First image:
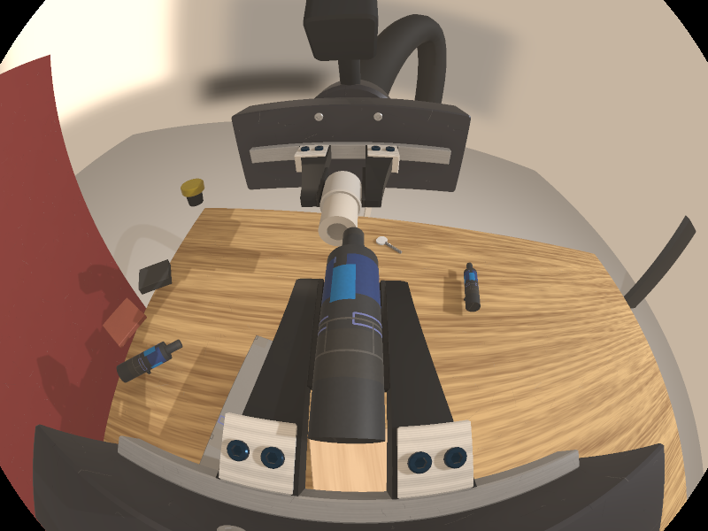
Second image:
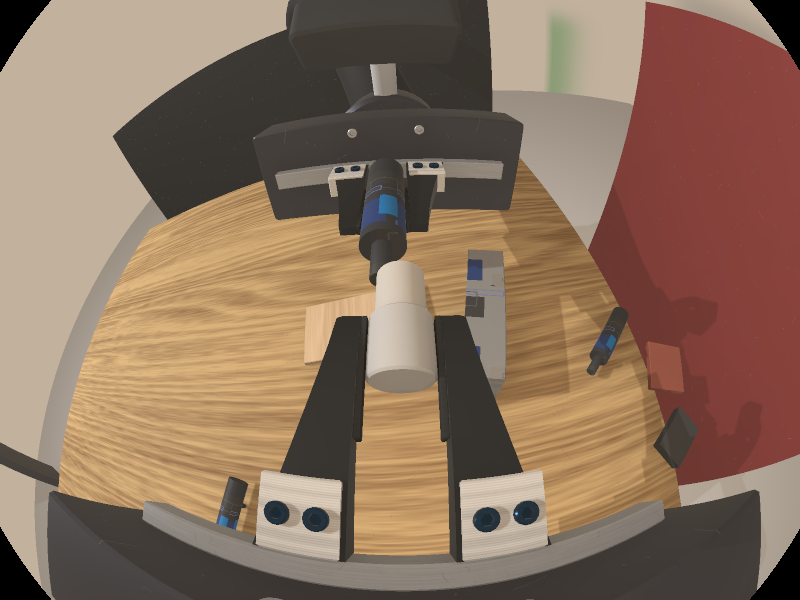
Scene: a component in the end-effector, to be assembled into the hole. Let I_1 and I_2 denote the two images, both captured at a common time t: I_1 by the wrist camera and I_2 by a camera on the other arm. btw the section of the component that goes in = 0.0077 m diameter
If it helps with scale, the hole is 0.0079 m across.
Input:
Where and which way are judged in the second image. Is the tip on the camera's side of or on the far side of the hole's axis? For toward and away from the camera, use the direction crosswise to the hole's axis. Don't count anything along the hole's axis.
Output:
far side
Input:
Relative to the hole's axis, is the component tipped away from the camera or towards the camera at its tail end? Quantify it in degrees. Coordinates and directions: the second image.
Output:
towards, 1°
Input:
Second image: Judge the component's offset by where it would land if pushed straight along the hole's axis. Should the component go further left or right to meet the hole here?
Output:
right
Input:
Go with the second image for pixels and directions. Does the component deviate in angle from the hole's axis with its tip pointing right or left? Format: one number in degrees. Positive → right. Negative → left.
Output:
0
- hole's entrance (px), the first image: (337, 231)
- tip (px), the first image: (353, 235)
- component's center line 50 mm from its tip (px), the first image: (348, 370)
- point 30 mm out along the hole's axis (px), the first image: (330, 300)
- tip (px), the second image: (381, 279)
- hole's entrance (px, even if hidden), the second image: (400, 277)
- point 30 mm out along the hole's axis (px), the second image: (399, 217)
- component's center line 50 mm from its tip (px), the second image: (385, 191)
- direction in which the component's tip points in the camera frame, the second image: [0.02, 0.81, -0.59]
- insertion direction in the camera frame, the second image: [0.01, 0.79, -0.61]
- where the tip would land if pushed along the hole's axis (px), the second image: (381, 280)
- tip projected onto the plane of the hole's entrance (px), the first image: (353, 234)
